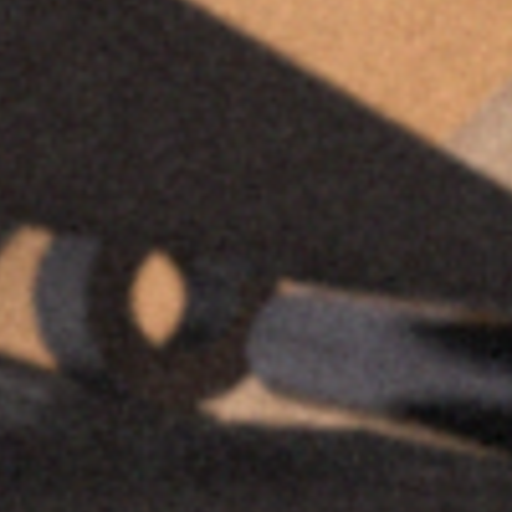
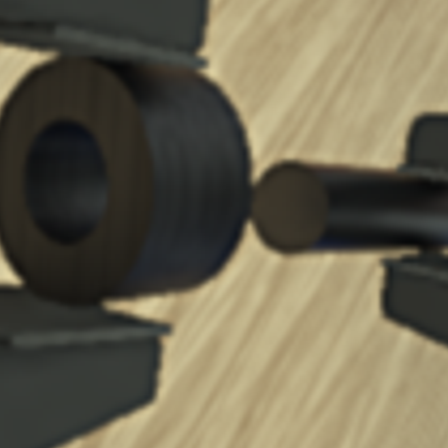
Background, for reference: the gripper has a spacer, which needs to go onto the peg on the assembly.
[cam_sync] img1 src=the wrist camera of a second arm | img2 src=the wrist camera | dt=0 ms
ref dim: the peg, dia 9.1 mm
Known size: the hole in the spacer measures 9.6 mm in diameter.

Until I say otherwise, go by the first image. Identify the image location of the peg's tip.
(300, 346)

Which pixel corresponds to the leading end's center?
(187, 298)

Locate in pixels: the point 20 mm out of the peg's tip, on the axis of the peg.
(177, 322)

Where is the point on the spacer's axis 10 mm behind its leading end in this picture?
(139, 298)

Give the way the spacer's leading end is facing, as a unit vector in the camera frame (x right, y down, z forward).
[0.64, 0.01, -0.77]

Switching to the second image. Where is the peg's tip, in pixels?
(287, 207)

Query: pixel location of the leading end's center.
(167, 177)

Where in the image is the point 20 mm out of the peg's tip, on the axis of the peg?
(151, 203)

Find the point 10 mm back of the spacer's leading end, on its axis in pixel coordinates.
(78, 181)

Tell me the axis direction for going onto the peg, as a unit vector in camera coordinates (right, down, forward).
[0.61, 0.07, 0.79]

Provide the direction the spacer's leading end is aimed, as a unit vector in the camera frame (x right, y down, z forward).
[0.66, 0.00, 0.75]

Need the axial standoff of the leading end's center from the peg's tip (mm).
18.6

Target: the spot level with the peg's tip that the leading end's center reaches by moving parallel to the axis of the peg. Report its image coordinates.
(292, 184)

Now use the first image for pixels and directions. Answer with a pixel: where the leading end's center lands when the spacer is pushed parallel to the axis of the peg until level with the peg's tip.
(303, 317)

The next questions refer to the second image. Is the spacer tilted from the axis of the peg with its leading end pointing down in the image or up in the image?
up

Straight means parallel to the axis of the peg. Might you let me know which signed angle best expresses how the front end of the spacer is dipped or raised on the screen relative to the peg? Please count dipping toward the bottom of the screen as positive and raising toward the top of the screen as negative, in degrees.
-3.5°

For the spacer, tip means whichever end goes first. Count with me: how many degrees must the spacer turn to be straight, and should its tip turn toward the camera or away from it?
3.7 degrees, away from the camera.

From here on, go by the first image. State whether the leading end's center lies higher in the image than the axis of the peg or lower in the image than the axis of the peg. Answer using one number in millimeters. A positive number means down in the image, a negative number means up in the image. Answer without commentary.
-2.2

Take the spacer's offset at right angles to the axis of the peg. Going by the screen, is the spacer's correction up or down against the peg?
The correction is down on the screen.
